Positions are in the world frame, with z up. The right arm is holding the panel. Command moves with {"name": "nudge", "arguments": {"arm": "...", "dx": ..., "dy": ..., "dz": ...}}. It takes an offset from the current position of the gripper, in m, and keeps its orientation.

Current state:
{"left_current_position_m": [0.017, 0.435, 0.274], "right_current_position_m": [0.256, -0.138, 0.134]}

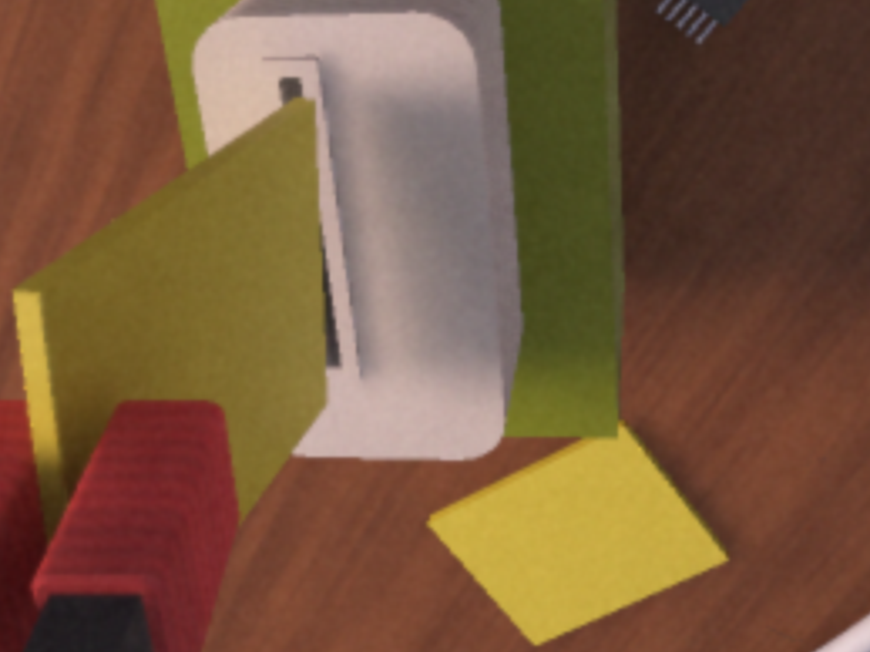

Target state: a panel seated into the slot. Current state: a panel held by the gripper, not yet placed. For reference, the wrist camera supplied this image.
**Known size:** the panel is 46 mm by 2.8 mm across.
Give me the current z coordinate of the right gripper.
0.134
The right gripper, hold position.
{"name": "nudge", "arguments": {"arm": "right", "dx": 0.000, "dy": 0.000, "dz": 0.000}}
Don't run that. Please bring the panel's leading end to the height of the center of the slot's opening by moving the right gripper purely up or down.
{"name": "nudge", "arguments": {"arm": "right", "dx": 0.000, "dy": 0.000, "dz": -0.005}}
